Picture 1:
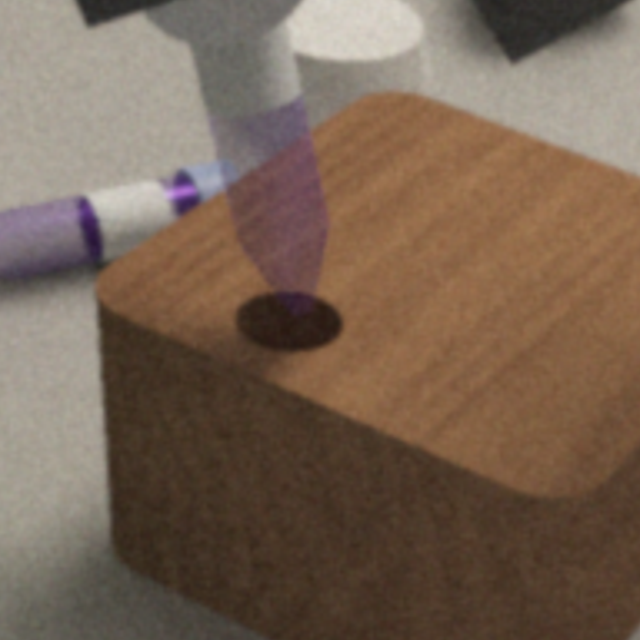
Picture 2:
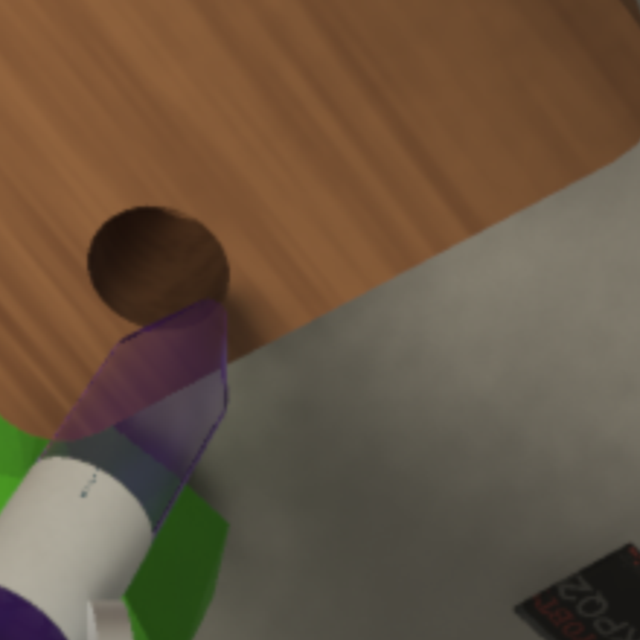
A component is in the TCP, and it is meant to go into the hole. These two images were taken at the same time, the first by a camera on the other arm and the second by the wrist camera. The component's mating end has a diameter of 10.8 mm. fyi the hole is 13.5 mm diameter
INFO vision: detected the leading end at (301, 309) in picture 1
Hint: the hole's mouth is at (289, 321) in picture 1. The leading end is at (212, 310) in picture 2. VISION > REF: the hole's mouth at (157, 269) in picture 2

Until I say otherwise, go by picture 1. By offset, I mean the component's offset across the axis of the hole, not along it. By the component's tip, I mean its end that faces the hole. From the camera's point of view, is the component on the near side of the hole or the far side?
The near side.
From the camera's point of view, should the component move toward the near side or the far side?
Toward the far side.
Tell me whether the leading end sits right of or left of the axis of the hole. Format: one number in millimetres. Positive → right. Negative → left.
1.4
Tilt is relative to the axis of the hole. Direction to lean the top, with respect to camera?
Toward the camera.
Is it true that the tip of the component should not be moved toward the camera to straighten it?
Yes
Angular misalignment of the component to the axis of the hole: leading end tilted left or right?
right
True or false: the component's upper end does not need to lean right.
false
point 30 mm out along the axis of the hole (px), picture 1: (295, 90)
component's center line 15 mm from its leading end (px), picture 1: (273, 187)
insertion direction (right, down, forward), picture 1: [-0.10, 0.68, 0.73]
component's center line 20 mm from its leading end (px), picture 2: (115, 466)
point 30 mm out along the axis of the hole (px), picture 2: (91, 469)
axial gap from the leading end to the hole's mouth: 5.4 mm
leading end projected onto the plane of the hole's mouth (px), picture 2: (219, 280)
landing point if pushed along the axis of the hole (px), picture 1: (299, 348)
